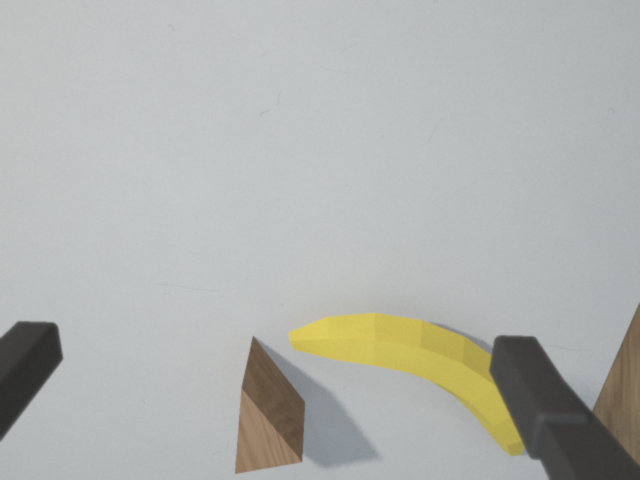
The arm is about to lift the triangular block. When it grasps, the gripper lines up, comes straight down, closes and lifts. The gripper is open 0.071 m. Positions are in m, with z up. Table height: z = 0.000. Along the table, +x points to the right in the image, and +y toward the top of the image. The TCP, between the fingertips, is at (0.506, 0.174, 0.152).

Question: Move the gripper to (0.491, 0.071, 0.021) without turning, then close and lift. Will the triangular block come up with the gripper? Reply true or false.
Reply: true

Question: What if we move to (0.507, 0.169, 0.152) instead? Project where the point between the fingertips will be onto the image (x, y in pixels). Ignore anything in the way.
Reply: (280, 375)

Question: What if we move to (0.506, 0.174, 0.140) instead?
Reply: (282, 311)
